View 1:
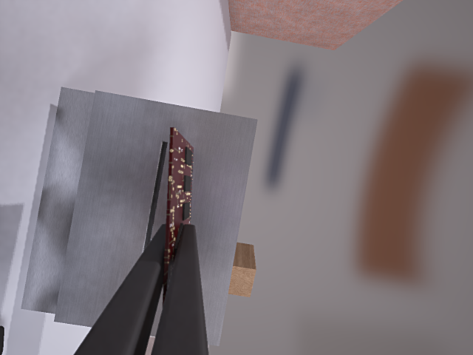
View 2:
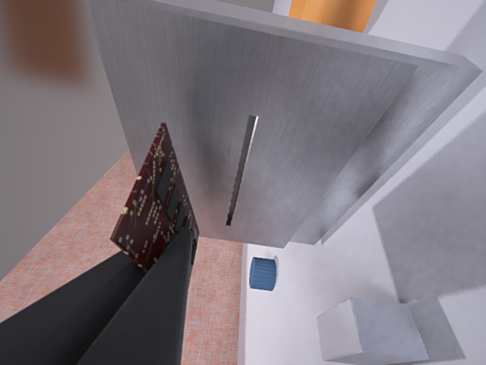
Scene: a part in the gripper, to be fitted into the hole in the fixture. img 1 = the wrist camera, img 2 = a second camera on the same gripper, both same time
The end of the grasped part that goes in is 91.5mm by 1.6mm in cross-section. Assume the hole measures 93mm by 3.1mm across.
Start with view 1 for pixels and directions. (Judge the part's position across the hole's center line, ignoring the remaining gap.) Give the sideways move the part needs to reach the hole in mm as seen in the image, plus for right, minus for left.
-25.5 mm
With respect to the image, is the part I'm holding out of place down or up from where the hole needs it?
down
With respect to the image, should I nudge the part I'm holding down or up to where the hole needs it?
up
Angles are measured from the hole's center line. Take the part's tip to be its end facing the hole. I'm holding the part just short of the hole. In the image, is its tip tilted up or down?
Down
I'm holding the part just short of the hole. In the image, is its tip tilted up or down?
Down
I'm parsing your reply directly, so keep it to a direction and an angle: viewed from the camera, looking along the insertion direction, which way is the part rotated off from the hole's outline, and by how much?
counterclockwise 8°
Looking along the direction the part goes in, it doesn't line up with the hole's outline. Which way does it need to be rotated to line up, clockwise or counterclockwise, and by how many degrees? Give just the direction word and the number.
clockwise 8
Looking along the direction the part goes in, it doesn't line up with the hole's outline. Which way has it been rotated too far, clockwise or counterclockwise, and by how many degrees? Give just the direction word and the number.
counterclockwise 8
